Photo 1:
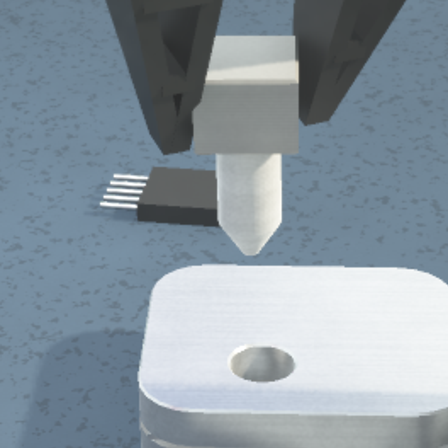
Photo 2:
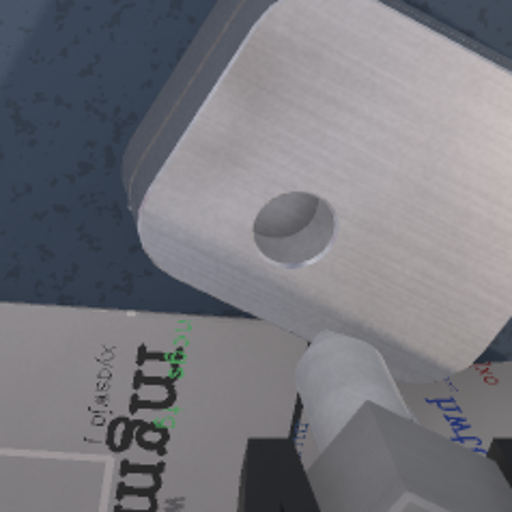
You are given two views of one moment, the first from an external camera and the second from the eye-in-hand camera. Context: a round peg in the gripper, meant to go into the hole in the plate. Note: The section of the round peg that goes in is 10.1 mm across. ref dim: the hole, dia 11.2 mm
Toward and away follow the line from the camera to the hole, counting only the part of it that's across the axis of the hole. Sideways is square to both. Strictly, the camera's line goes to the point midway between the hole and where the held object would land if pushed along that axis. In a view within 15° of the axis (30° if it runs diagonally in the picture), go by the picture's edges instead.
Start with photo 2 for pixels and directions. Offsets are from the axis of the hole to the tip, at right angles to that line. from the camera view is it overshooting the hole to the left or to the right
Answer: to the left

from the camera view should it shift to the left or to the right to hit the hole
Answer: to the right

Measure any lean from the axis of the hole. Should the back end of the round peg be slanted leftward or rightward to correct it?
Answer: It should be slanted rightward.

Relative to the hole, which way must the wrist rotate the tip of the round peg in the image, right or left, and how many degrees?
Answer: Left, 4 degrees

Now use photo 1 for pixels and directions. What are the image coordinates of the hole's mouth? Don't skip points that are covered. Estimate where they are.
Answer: (262, 362)

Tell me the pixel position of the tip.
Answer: (250, 251)

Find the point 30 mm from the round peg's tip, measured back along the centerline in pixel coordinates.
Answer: (246, 83)

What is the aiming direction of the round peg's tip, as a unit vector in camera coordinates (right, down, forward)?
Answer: [0.02, 0.81, 0.58]

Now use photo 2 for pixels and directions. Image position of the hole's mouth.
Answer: (294, 230)

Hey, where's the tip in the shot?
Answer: (325, 339)

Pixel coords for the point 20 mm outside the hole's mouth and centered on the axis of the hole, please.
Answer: (343, 314)

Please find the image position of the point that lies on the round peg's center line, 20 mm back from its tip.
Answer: (378, 467)

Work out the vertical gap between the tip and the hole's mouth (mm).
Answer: 23.2 mm

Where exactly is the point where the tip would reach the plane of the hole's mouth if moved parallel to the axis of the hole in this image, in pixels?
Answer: (272, 238)

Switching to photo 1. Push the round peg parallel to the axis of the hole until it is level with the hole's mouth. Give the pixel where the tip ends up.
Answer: (250, 370)
